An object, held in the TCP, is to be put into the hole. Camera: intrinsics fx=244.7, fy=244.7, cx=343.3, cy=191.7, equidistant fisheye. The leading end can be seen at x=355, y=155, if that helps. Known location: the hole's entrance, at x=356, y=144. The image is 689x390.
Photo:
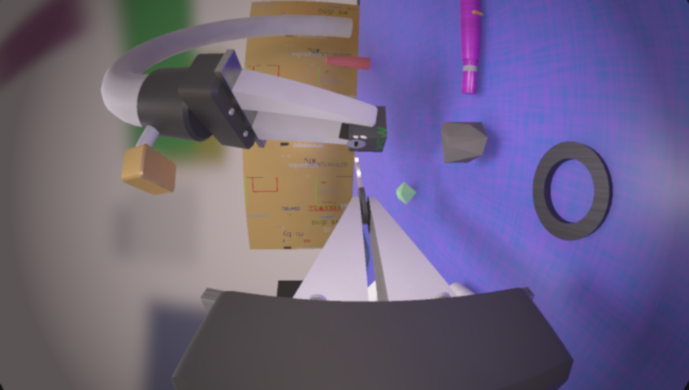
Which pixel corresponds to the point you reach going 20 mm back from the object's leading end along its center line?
x=359, y=183
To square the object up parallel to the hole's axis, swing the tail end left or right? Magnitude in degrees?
7.8° left
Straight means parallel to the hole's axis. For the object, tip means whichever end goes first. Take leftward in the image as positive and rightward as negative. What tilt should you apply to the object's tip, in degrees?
-7.8°
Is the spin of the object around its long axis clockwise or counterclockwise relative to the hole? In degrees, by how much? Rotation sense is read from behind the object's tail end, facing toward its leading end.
Hard to tell from this view: somewhere between 35.0° clockwise and 9.0° counterclockwise. A closer look or another angle would help.
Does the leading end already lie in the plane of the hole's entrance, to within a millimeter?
no
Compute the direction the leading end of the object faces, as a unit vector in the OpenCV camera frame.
[-0.11, -0.96, 0.27]
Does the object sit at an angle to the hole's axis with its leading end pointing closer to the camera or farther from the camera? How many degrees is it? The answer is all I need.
0.5° farther
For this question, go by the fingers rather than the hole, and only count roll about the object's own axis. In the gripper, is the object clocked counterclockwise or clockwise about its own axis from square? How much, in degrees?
Hard to tell from this view: somewhere between 23.0° clockwise and 20.0° counterclockwise. I'd look again from closer, or from another side.
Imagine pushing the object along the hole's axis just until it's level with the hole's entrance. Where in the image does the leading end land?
x=356, y=143
